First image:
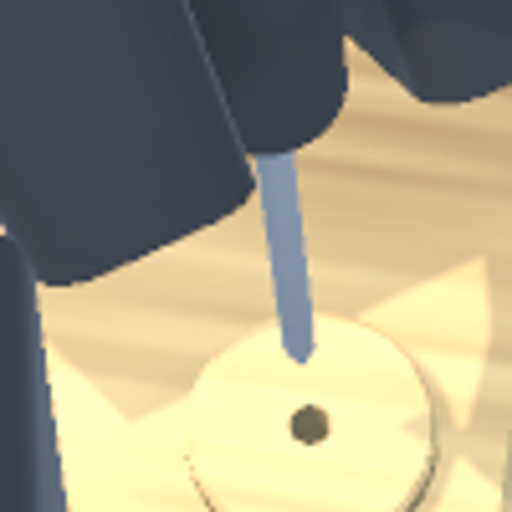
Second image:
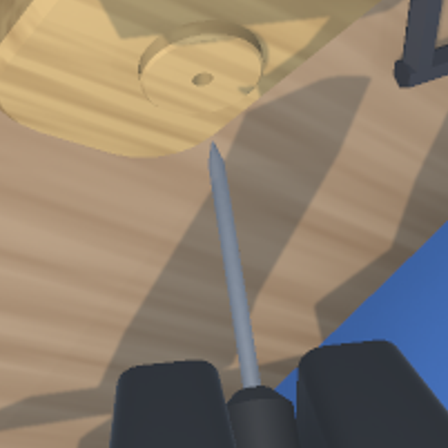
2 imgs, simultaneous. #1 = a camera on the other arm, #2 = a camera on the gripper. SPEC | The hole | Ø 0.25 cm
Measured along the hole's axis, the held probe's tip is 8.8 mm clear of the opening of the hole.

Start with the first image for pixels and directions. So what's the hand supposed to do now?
It's lined up and straight, so push it straight in.
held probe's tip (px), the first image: (302, 364)
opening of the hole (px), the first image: (310, 424)
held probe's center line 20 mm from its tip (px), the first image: (280, 200)
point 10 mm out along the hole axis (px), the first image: (301, 356)
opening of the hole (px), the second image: (202, 79)
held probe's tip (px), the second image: (212, 142)
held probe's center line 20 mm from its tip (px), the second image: (238, 302)
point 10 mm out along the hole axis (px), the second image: (214, 150)
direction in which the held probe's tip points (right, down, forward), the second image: [-0.10, -0.92, 0.38]
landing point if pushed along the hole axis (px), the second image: (202, 79)
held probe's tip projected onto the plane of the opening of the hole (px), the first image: (310, 424)
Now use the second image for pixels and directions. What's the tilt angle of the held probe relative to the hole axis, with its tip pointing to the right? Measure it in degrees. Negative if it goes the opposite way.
0
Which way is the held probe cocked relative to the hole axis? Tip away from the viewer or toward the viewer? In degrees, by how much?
0°
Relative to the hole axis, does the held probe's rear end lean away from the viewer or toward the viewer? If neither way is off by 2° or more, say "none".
none
